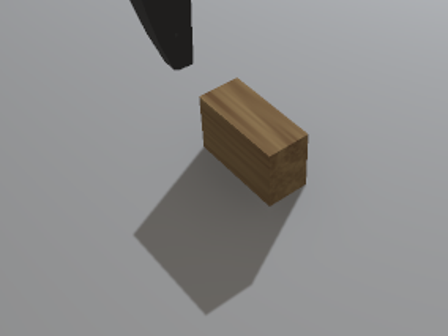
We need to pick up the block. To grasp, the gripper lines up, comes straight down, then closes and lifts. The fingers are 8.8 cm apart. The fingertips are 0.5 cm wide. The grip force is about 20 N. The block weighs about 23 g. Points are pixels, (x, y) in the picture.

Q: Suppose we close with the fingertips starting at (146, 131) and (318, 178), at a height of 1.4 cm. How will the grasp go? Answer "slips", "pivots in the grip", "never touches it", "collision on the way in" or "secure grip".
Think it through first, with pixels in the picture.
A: Way in: clear.
The fingers overlap it by 1.9 cm from their tips.
They meet a corner or a slope.
That's too steep for friction to hold.
Answer: slips
